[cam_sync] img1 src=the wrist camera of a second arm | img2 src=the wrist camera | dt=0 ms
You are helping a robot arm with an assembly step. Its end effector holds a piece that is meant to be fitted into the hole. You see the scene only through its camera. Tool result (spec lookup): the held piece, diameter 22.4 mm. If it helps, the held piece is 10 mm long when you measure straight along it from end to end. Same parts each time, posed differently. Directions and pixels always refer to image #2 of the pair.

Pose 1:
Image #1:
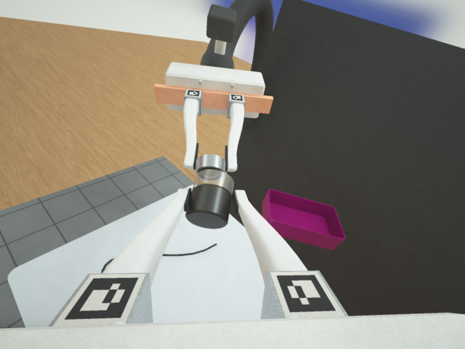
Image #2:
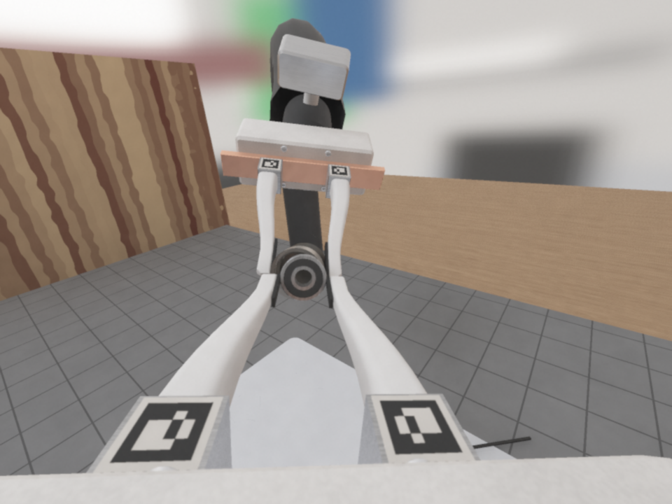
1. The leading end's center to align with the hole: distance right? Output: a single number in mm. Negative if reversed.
-4.5

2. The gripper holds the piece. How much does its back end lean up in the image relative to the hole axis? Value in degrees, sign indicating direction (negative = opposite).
4

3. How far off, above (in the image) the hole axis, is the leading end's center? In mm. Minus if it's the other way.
0.2

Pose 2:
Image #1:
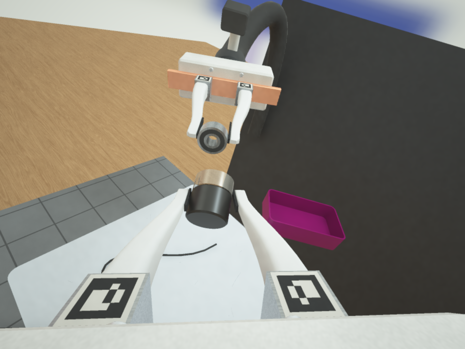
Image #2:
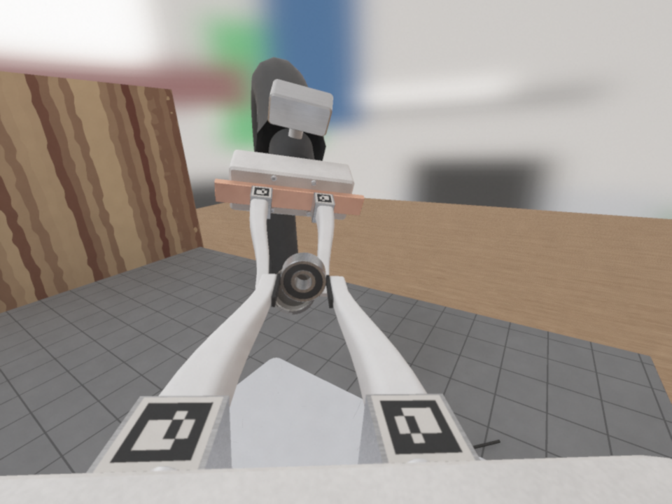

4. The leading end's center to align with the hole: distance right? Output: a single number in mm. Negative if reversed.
-8.1

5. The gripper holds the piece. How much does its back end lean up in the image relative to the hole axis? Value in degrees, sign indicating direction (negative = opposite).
-18

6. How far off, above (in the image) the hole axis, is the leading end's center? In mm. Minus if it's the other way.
13.9

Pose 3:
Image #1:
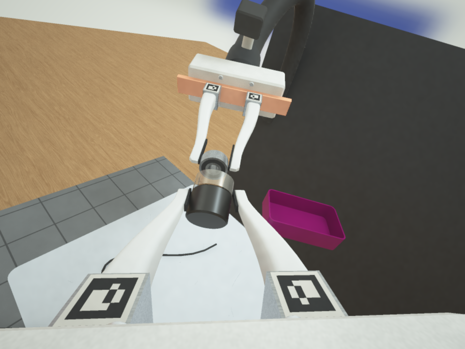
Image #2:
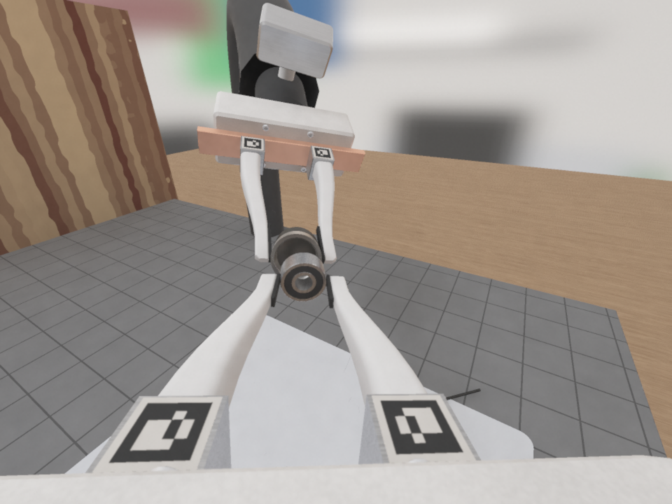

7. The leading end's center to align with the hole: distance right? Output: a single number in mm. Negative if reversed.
-3.1

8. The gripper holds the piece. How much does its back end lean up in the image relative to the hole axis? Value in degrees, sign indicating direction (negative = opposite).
-15

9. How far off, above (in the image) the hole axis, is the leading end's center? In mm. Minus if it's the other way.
-4.0
